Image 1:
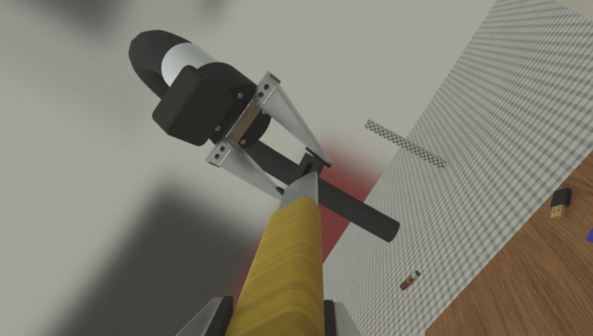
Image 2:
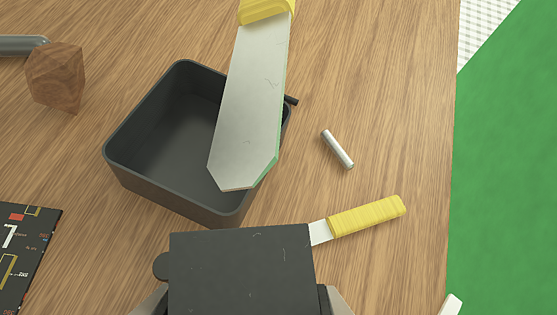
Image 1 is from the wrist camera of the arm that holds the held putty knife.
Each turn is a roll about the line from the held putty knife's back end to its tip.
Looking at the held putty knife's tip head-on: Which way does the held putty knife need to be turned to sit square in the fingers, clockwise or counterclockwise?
counterclockwise
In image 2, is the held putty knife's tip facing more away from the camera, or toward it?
toward
